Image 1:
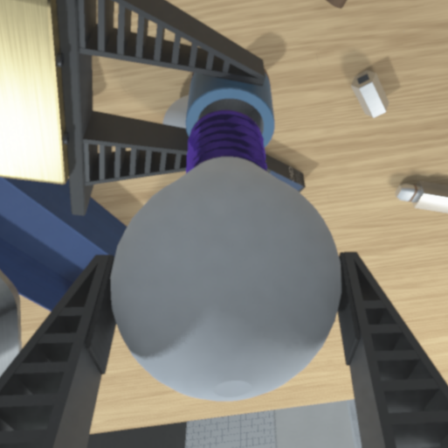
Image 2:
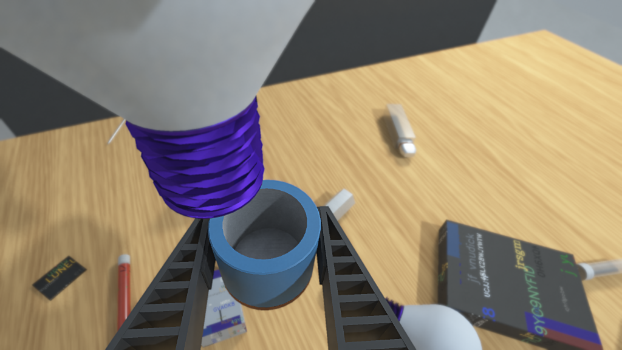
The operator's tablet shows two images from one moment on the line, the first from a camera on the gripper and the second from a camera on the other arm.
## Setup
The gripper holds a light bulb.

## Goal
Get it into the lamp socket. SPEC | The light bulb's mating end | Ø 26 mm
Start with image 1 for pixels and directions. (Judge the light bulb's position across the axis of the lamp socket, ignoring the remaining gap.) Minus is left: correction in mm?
1.6 mm

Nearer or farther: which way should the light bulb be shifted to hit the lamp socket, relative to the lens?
Farther

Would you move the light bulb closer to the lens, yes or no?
No

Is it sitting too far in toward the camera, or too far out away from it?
Too far in toward the camera
